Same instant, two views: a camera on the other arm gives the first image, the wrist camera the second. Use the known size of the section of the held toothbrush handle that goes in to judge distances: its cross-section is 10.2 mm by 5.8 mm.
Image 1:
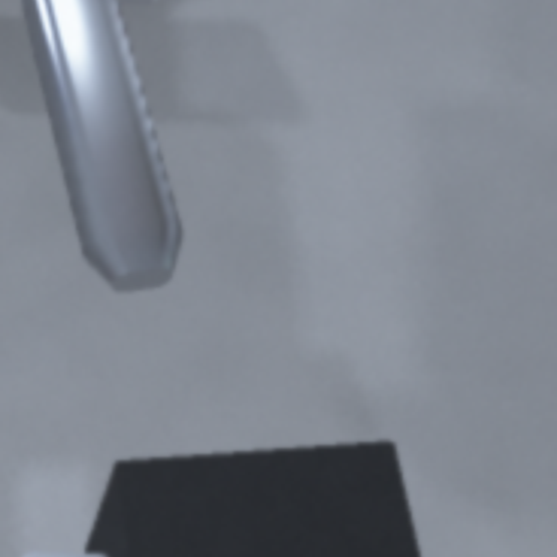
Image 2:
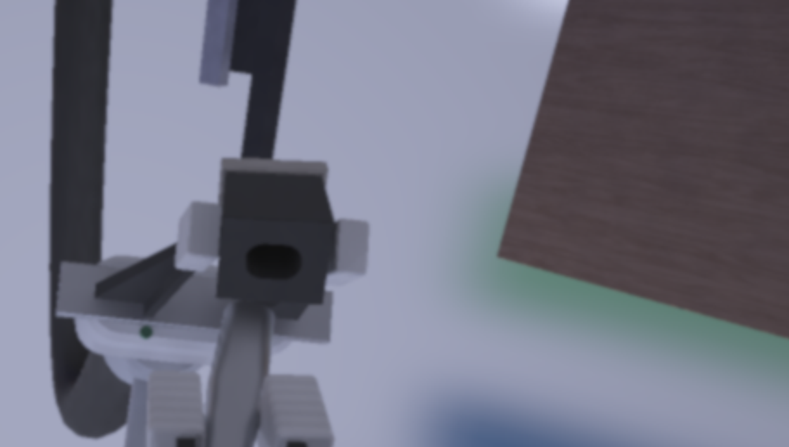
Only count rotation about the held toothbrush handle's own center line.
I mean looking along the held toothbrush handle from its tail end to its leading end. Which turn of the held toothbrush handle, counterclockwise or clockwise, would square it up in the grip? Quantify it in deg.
counterclockwise, 4°
